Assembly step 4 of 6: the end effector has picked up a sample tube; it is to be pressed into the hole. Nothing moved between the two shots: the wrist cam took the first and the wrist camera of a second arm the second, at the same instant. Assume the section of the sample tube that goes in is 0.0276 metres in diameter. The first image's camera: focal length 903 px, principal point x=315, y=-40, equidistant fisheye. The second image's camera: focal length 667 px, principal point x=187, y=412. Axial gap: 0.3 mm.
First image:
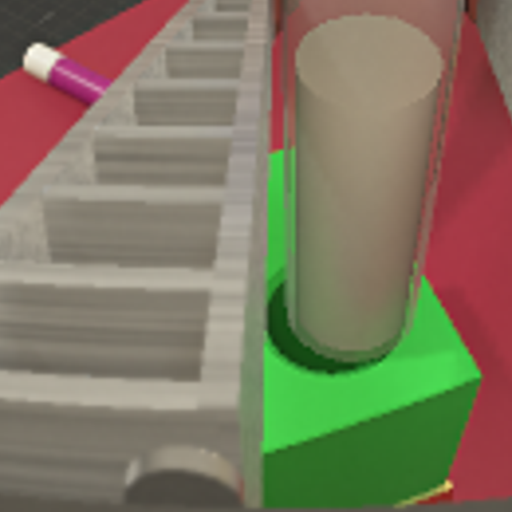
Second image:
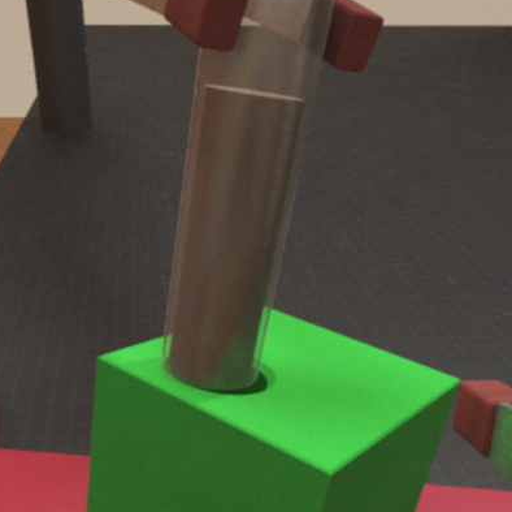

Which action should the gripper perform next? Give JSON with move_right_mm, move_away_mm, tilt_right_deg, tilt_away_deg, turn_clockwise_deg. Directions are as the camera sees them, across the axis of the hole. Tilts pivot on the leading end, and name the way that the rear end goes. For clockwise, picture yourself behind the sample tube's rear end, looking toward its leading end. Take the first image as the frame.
{"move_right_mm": -4.3, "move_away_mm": -0.9, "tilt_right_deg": 0, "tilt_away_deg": -1, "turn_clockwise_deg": 0}

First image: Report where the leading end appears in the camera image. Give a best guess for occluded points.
x=351, y=309

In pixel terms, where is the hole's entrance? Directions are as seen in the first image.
x=330, y=312

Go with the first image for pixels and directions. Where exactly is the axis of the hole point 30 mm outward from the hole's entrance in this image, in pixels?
x=334, y=228

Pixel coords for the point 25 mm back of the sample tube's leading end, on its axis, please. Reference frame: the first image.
x=356, y=239

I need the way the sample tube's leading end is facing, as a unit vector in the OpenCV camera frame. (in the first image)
[-0.01, 0.82, 0.57]

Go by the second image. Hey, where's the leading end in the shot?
x=208, y=370

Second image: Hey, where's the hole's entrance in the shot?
x=220, y=369

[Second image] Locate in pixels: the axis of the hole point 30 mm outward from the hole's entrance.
x=237, y=266

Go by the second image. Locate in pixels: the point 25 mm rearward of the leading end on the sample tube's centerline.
x=222, y=285

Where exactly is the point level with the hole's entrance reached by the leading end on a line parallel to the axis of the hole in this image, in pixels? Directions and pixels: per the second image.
x=208, y=371

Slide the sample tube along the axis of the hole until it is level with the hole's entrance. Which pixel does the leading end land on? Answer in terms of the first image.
x=351, y=310

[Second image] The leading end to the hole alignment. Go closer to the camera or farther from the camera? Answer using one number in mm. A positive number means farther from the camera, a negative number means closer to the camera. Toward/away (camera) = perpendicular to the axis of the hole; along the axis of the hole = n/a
2.9

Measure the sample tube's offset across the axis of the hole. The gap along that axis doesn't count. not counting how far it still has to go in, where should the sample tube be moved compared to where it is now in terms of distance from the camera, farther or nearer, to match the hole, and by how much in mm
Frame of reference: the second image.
farther, 2.9 mm

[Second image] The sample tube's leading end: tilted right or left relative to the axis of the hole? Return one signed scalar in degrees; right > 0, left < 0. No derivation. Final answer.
0

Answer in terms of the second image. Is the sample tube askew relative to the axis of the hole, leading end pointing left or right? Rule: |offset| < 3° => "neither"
neither
